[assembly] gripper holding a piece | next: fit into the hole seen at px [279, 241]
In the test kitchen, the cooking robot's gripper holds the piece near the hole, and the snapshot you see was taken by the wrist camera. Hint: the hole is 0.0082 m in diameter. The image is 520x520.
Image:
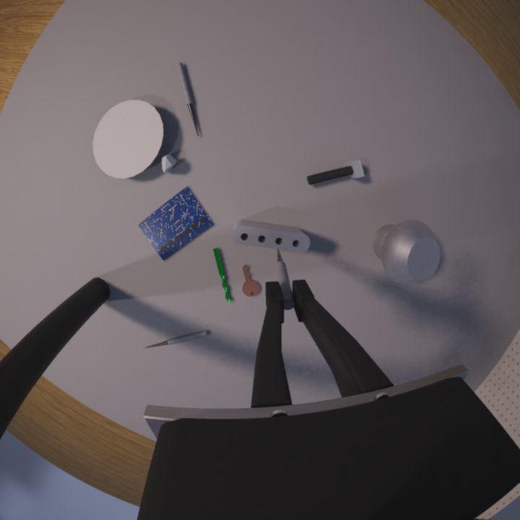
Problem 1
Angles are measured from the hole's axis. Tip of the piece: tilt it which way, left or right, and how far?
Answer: 3° to the left
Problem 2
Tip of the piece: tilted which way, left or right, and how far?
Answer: 3° to the right
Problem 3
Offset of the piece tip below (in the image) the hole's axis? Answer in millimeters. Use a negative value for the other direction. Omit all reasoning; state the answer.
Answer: 6.5
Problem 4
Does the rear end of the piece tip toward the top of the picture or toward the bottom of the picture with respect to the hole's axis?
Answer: down
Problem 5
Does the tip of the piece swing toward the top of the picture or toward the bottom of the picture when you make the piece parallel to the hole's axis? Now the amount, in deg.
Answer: 5° down
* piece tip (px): (277,248)
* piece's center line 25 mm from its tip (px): (279,256)
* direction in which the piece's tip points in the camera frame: [0.01, -0.36, 0.93]
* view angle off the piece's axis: 19°
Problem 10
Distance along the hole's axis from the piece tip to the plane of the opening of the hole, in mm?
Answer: Can't tell exactly from nearly end-on: roughly 1 to 29 mm. A look from the side would settle it.
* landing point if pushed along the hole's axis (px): (277,247)
